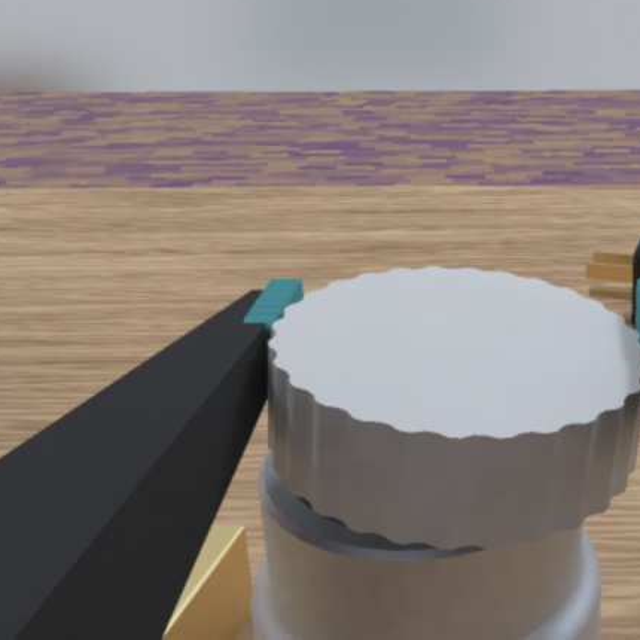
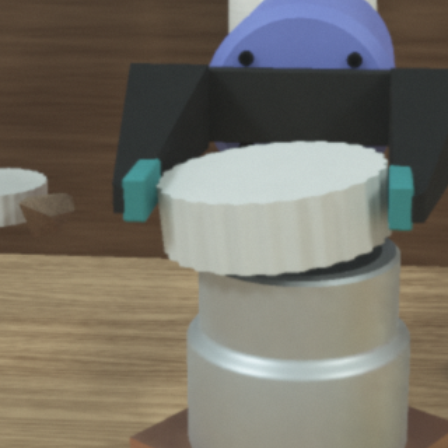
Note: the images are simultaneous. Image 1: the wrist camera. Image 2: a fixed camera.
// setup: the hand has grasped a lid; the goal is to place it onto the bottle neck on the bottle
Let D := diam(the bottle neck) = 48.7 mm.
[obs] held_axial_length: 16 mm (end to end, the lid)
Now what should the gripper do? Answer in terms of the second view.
Swing the lid's upper end 5.9° right, pivoting on its lower end. Shift the lid 5 mm right. Then push it straight on.

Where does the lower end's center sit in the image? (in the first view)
(455, 435)

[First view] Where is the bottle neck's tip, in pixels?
(423, 453)

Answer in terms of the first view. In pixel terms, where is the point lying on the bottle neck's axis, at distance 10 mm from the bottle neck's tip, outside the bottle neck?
(420, 394)

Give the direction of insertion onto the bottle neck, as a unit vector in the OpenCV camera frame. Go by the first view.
[0.00, 0.94, 0.34]

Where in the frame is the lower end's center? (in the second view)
(278, 235)

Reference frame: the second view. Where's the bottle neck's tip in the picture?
(298, 247)

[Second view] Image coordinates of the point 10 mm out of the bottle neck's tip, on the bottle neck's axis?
(299, 207)

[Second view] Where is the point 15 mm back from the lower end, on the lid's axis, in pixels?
(271, 175)

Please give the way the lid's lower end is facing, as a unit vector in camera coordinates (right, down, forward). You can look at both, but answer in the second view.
[0.10, 0.96, 0.25]

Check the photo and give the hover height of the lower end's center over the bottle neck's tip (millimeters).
3 mm

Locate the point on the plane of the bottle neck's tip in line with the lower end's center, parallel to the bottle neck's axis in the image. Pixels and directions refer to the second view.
(277, 246)

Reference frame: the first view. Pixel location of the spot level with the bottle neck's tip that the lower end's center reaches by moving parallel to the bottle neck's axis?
(456, 451)

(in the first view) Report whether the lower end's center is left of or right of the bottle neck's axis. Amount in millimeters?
Right, 5 mm

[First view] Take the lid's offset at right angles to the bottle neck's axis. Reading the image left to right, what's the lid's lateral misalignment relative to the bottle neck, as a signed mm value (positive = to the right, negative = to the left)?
+5 mm
